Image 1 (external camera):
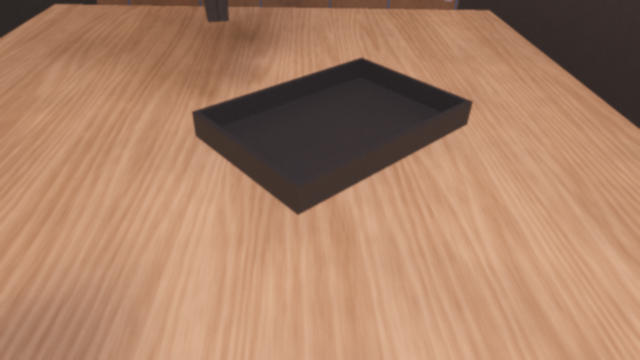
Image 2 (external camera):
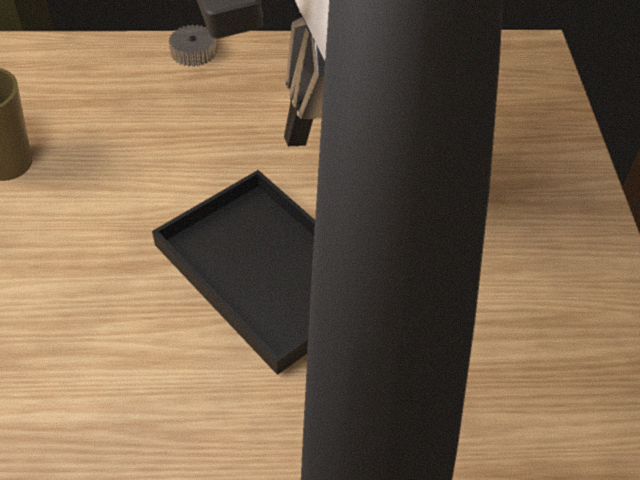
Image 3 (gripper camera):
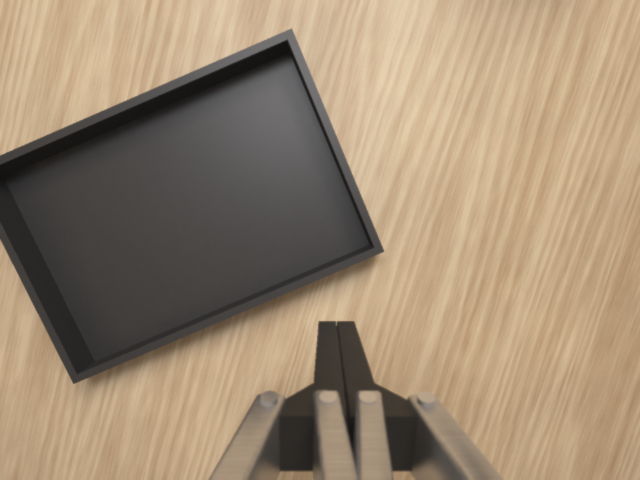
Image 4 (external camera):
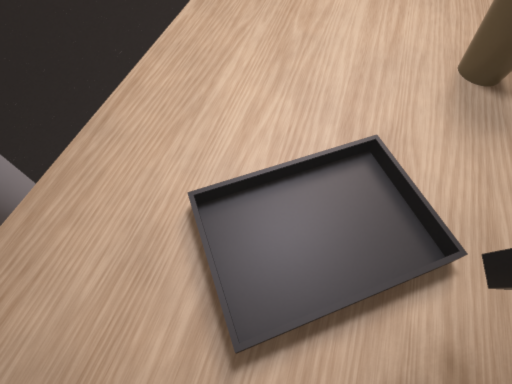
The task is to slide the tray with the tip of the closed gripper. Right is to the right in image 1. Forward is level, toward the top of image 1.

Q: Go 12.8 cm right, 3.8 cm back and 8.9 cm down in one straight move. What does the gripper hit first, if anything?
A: The tray
